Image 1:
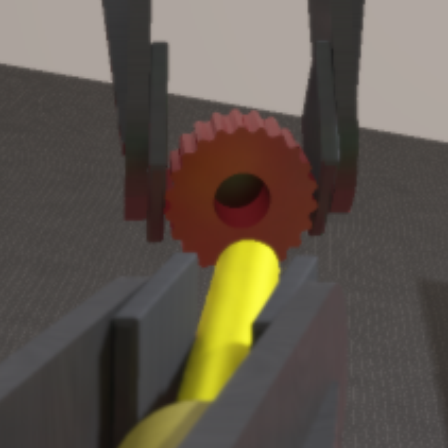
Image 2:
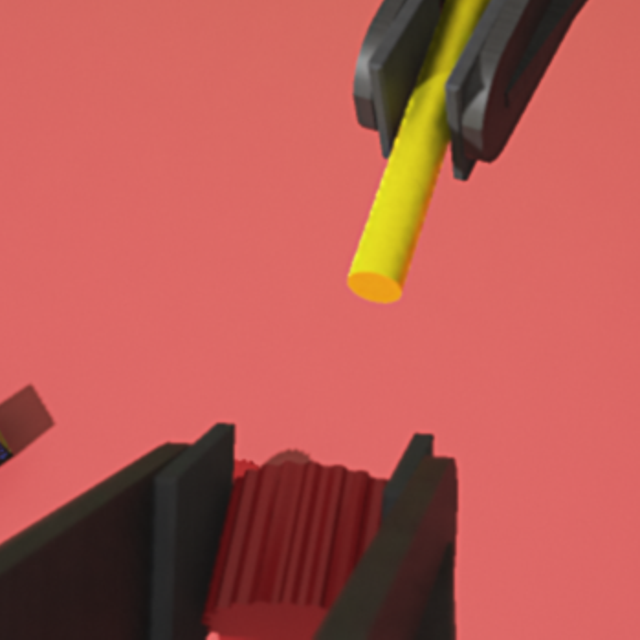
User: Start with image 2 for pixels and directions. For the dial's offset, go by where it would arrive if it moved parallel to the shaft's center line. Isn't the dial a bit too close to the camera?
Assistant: Yes

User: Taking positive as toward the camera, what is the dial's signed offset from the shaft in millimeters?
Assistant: +1.5 mm

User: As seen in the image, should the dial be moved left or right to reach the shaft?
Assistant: Left

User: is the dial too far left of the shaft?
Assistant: no

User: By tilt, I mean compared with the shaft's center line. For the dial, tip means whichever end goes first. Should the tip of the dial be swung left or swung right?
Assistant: It should be swung right.
